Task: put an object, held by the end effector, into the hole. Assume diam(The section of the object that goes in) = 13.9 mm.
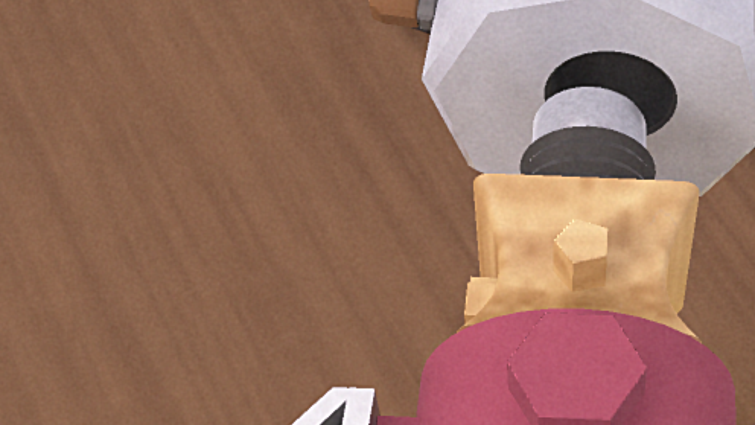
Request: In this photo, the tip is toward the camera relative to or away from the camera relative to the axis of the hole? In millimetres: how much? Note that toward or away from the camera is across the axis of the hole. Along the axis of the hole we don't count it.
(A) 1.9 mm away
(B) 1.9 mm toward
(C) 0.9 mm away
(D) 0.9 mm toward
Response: B
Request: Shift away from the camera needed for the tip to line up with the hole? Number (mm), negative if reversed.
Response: +1.9
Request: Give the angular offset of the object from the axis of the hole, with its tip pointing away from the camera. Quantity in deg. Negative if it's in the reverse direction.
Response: +1
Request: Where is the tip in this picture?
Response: (589, 123)
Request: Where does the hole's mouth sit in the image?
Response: (610, 98)
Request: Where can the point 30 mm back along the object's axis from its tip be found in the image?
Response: (580, 328)
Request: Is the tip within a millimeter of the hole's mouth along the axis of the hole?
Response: No
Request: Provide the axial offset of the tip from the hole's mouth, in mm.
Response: 6.2 mm
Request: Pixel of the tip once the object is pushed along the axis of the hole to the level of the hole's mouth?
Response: (593, 86)
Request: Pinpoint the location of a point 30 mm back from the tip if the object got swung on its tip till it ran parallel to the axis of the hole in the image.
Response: (569, 329)
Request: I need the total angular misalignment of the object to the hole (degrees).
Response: 2 degrees
